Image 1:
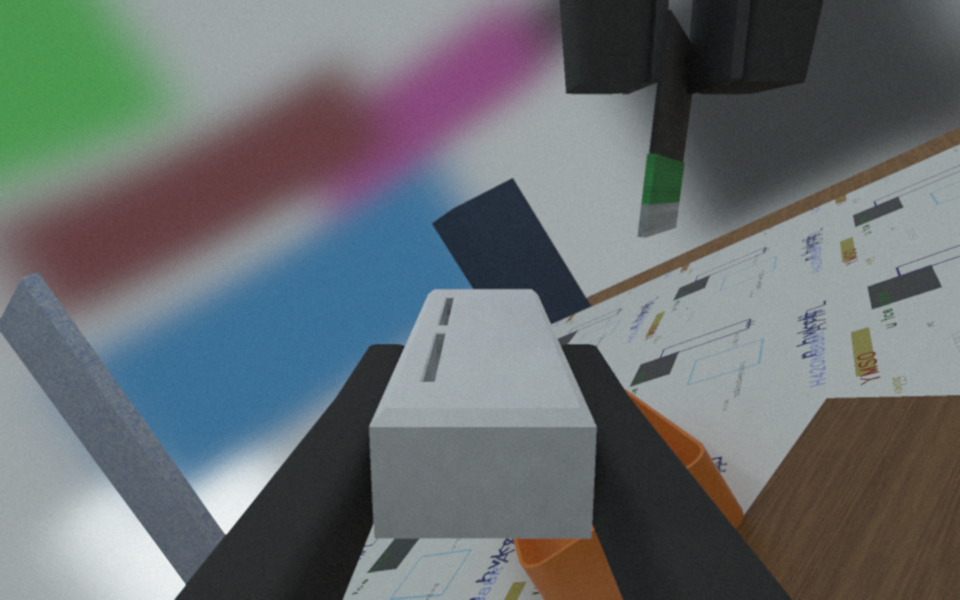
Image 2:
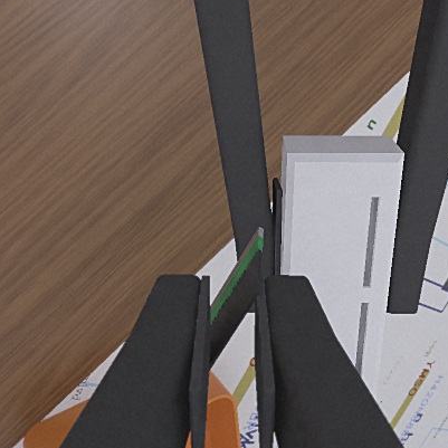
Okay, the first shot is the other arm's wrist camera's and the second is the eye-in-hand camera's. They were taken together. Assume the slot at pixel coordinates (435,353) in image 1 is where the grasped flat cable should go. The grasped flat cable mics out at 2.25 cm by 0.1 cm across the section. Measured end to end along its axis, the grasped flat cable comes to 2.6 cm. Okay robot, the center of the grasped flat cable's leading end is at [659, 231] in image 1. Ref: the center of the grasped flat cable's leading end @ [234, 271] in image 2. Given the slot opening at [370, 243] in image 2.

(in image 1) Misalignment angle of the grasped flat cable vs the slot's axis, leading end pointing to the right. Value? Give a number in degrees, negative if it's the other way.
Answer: -3.4
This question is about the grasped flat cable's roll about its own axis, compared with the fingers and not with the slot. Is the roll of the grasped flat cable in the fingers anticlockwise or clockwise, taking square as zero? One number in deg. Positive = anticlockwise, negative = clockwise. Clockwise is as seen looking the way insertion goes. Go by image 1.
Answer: -28.0
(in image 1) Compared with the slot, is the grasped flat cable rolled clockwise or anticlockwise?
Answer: Clockwise
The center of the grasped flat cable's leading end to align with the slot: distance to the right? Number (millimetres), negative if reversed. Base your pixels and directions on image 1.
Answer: -31.9
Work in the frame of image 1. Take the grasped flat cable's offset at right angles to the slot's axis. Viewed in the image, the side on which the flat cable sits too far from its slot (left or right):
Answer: Right
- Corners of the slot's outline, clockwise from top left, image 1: [436, 331], [445, 331], [434, 381], [422, 381]
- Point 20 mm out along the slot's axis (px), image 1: [433, 220]
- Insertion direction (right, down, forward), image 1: [0.00, 0.98, 0.21]
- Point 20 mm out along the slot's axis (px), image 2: [390, 285]
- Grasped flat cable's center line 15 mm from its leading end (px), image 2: [229, 309]
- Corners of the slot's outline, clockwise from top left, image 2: [371, 197], [379, 197], [369, 287], [363, 287]
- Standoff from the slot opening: 18.6 mm
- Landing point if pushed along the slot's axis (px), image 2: [234, 233]
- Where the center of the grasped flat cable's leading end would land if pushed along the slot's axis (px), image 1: [650, 358]
